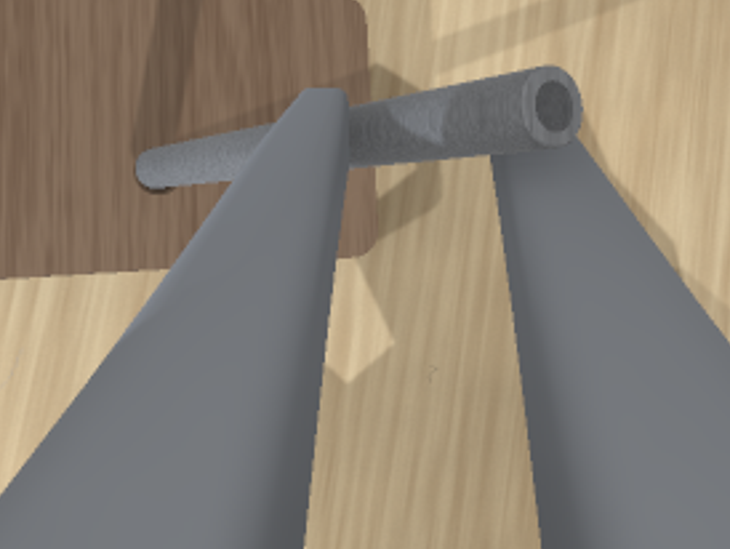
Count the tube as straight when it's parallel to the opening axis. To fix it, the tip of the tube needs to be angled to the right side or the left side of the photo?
It needs to be angled to the right side.
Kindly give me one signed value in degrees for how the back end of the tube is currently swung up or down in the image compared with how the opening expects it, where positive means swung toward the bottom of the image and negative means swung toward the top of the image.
+2.6°
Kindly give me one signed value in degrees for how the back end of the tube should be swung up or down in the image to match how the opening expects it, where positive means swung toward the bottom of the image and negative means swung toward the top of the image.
-2.6°
